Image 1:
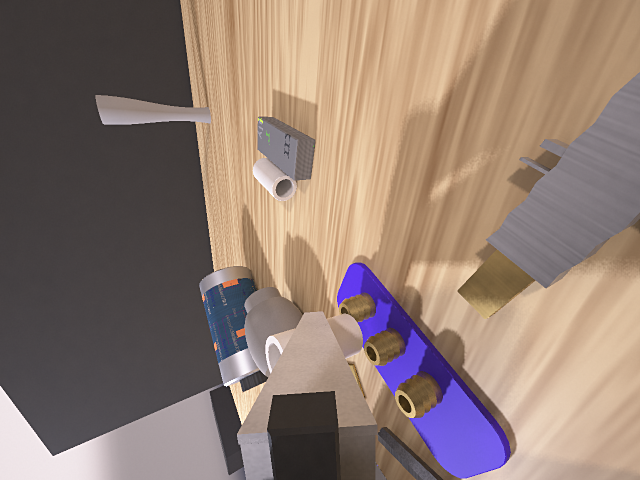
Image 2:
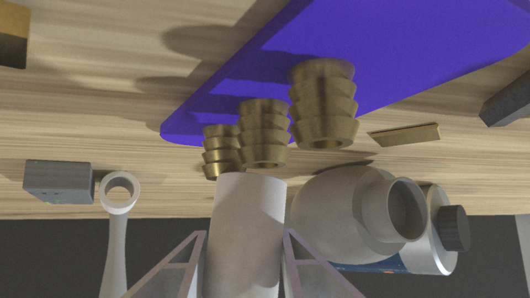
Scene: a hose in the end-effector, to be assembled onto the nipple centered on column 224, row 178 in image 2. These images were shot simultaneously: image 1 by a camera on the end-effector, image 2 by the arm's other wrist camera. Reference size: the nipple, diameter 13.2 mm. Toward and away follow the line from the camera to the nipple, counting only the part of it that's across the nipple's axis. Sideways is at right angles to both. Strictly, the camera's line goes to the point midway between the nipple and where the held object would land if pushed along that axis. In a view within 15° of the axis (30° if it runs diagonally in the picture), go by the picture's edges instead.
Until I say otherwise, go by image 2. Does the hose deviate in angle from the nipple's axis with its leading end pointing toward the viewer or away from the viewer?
away

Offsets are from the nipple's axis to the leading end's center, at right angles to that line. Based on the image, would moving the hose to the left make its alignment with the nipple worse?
No

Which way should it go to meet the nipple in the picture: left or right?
Left

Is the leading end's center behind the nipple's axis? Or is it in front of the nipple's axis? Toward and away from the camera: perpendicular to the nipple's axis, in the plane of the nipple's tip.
in front

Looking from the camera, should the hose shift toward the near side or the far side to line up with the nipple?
Far side

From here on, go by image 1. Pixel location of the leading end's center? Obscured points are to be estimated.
(349, 333)

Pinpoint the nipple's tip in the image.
(344, 313)

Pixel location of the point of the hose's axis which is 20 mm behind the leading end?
(314, 346)

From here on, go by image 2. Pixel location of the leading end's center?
(252, 180)

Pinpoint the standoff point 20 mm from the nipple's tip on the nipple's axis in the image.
(224, 251)

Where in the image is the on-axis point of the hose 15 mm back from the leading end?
(245, 237)

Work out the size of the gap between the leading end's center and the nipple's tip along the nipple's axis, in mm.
1.5

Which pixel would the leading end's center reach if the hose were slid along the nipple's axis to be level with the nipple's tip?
(252, 175)

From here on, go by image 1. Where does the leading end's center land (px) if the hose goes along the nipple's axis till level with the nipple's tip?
(351, 332)

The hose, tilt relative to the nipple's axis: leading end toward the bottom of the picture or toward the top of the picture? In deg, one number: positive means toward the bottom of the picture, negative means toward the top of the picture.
3

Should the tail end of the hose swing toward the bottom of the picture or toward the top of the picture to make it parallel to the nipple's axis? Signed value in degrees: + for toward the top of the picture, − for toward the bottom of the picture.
-3
